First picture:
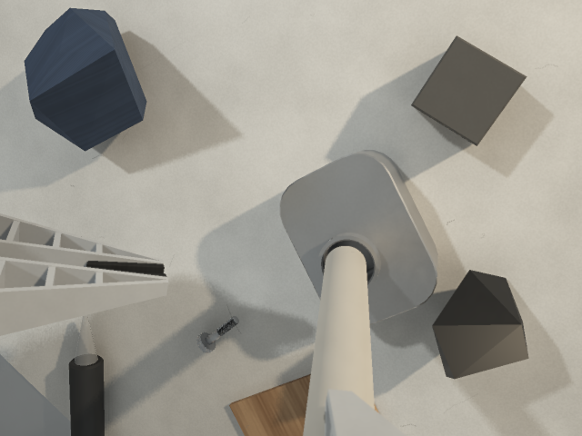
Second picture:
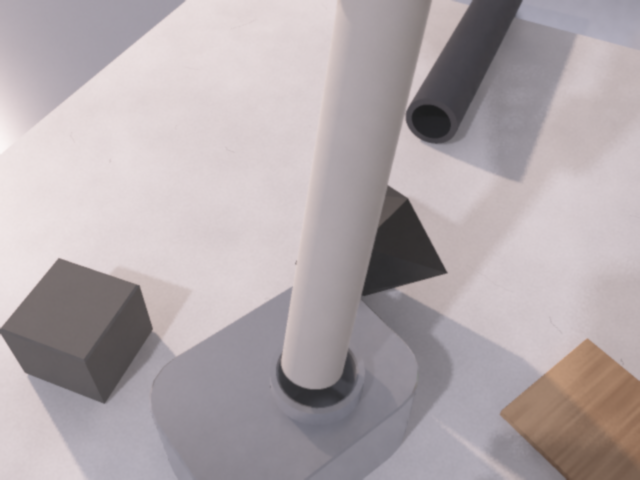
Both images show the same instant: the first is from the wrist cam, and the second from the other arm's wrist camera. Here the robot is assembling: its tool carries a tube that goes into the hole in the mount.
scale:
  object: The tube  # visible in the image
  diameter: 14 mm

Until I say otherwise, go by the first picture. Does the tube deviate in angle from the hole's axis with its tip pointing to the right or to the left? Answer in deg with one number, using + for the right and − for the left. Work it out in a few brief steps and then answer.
Tip at (345,264)
50 mm back along its center line: (342,346)
If it were straight, that would be at (309,315)
The difference has a component of 32.8 px to the right
At about 3.94 px/mm, that's 32.8 / 3.94 = 8.3 mm
Its rear end leans asin(8.3 / 50) = 10° that way, so its tip points to the left
Final answer: -10

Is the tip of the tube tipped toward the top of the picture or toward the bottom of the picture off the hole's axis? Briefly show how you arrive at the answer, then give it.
Tip at (345,264)
50 mm back along its center line: (342,346)
If it were straight, that would be at (309,315)
The difference has a component of 29.3 px toward the bottom of the picture
At about 3.78 px/mm, that's 29.3 / 3.78 = 7.8 mm
Its rear end leans asin(7.8 / 50) = 9° that way, so its tip points toward the top of the picture
Final answer: up

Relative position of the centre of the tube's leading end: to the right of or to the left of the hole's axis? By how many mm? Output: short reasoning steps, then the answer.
Tip at (345,264), hole at (347,266)
Gap along the axis ≈ 3.2 mm
Pushed straight in, it lands at (347,262)
Its miss has a component of 0.5 px to the left
Scale that way ≈ 2.85 px/mm
Offset = 0.5 / 2.85 = 0.2 mm
Final answer: left, 0.2 mm

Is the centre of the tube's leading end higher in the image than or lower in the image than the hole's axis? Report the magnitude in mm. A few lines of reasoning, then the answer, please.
Tip at (345,264), hole at (347,266)
Gap along the axis ≈ 3.2 mm
Pushed straight in, it lands at (347,262)
Its miss has a component of 3.5 px toward the top of the picture
Scale that way ≈ 2.77 px/mm
Offset = 3.5 / 2.77 = 1.3 mm
Final answer: higher, 1.3 mm
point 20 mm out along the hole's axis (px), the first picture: (336,282)
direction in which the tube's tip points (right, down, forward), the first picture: [0.12, -0.32, 0.94]
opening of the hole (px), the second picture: (317,370)
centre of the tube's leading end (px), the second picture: (312,364)
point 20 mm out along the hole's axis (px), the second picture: (318,321)
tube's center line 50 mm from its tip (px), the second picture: (349,179)
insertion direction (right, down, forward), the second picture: [-0.02, 0.65, 0.76]
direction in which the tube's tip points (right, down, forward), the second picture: [-0.14, 0.78, 0.61]
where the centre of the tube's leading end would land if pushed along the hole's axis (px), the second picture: (312,371)

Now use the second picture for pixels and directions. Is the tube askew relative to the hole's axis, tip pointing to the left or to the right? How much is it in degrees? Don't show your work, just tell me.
left, 7°

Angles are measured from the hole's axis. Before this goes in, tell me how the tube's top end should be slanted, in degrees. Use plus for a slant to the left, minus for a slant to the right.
+7°
